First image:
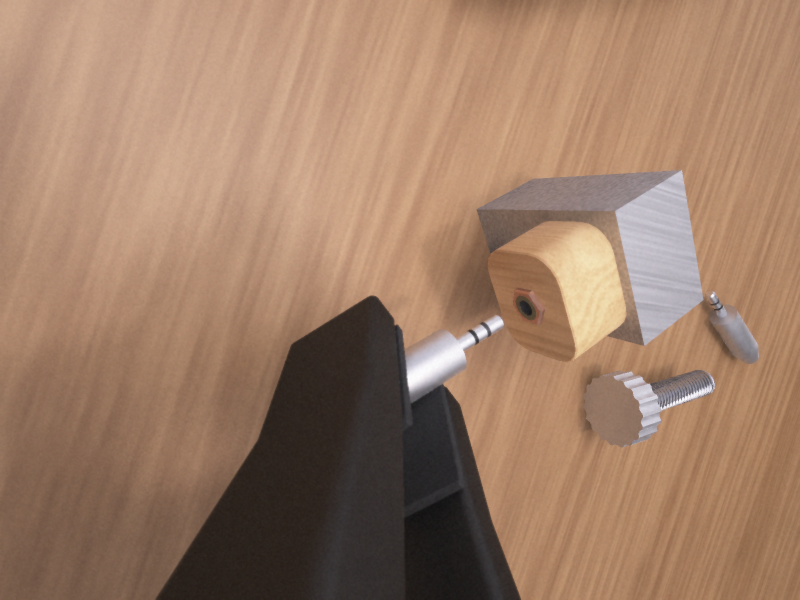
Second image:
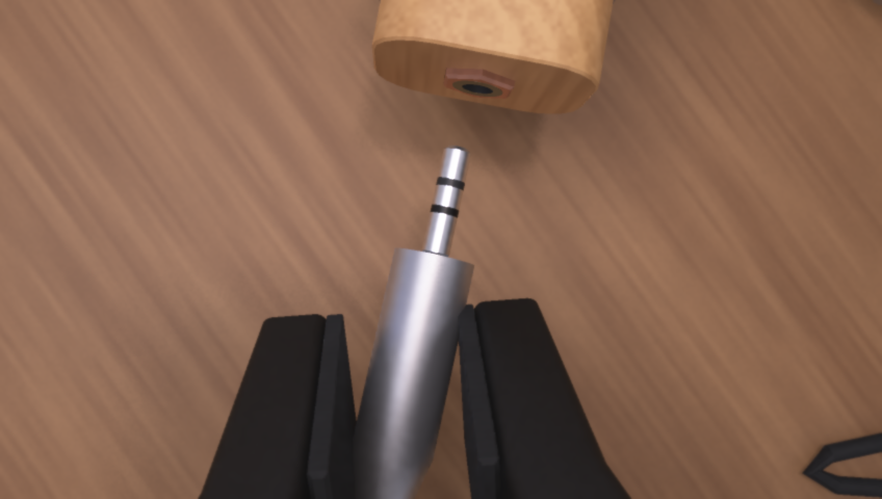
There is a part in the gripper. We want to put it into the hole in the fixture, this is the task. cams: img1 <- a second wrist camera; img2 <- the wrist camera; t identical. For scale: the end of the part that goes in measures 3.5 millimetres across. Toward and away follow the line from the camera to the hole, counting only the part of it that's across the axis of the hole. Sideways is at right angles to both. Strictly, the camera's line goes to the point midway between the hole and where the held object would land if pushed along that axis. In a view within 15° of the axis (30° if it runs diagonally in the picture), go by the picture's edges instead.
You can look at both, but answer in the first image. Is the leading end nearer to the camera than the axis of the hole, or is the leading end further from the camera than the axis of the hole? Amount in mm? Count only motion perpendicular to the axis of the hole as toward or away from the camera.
0.8 mm nearer

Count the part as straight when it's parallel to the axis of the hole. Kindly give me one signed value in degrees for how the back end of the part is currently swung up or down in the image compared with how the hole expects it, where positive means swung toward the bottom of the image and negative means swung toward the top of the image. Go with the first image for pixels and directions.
-2°

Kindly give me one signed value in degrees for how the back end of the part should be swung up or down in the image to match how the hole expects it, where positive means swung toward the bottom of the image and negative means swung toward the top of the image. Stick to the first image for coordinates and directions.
+2°

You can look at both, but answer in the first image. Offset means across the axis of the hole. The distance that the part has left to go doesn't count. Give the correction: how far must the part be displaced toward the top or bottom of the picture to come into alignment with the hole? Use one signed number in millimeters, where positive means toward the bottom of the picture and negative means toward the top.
+0.8 mm
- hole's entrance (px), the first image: (525, 307)
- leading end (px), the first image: (500, 320)
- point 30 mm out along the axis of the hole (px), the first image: (423, 375)
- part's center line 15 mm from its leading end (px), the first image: (447, 352)
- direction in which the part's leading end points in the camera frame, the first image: [0.82, -0.43, 0.38]
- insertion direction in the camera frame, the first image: [0.80, -0.46, 0.37]
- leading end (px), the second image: (458, 148)
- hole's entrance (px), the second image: (477, 88)
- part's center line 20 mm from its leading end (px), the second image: (424, 304)
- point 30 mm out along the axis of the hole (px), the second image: (436, 323)
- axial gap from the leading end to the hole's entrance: 8.0 mm
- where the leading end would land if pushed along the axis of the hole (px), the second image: (469, 86)
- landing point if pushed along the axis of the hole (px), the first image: (525, 304)

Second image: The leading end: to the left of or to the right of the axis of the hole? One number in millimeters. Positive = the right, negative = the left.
-1.1

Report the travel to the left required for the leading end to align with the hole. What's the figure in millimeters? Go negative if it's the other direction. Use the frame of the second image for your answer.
-1.1
